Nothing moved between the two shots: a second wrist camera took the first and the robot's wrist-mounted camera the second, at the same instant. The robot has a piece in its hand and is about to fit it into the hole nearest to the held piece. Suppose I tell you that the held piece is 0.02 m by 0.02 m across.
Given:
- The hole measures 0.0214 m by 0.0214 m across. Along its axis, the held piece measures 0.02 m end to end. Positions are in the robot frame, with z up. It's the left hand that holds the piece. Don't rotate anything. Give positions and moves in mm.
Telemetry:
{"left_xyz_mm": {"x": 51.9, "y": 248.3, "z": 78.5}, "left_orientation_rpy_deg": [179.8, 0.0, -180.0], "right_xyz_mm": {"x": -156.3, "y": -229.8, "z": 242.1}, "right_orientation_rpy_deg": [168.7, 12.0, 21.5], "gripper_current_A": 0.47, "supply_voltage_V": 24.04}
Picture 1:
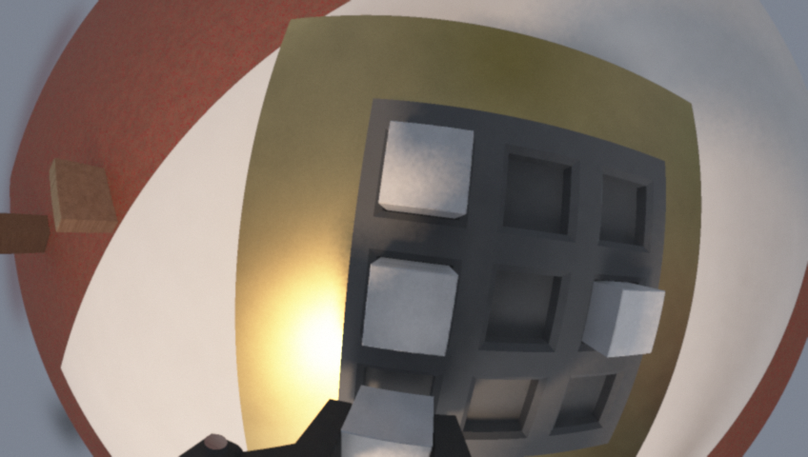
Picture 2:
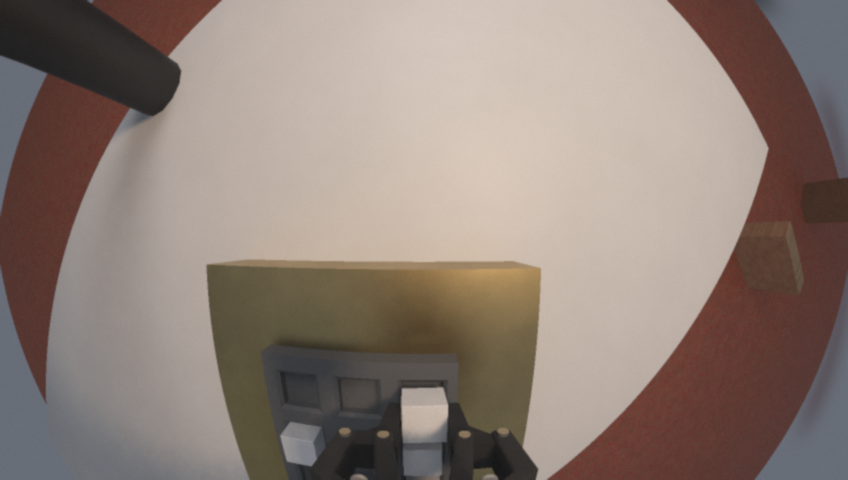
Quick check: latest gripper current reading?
0.47 A
